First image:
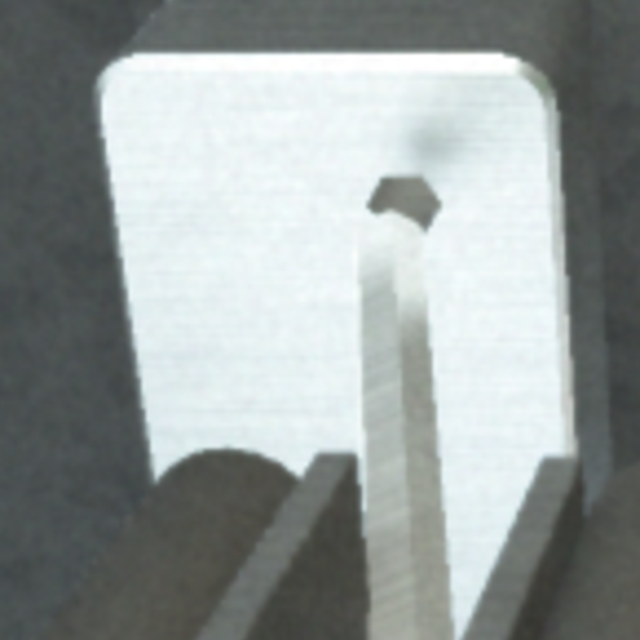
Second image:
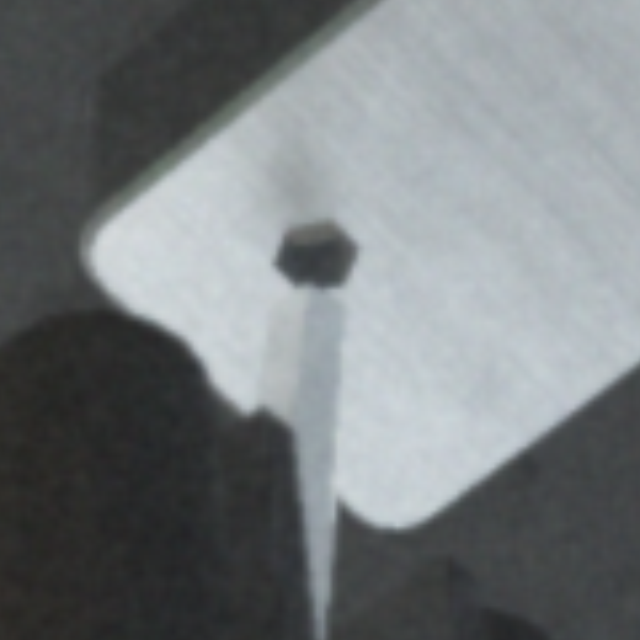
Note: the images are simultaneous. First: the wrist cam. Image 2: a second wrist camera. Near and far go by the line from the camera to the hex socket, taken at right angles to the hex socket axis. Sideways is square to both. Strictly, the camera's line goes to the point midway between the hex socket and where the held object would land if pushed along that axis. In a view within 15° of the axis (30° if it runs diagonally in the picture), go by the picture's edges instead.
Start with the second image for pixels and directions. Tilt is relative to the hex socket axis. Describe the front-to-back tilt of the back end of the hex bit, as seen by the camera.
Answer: Leaning toward the camera

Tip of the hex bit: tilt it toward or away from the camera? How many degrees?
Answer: Toward, 13°

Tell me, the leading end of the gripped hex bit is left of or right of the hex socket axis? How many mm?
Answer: left, 1.1 mm

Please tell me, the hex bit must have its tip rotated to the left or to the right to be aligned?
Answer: To the left.

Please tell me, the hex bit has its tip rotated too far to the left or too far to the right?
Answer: Too far to the right.

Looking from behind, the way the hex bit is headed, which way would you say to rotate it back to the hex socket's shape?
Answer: Clockwise.

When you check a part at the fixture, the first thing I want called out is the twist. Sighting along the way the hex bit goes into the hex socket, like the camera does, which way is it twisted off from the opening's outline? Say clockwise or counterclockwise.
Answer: counterclockwise
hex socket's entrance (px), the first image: [404, 204]
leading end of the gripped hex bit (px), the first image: [387, 238]
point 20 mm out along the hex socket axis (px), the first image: [345, 335]
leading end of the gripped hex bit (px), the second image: [308, 321]
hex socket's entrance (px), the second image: [316, 257]
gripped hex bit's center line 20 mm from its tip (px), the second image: [296, 434]
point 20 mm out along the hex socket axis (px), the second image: [339, 421]
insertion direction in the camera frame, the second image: [-0.05, -0.36, 0.93]
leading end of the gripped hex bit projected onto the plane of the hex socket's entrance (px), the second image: [301, 263]
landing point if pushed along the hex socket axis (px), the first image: [407, 193]
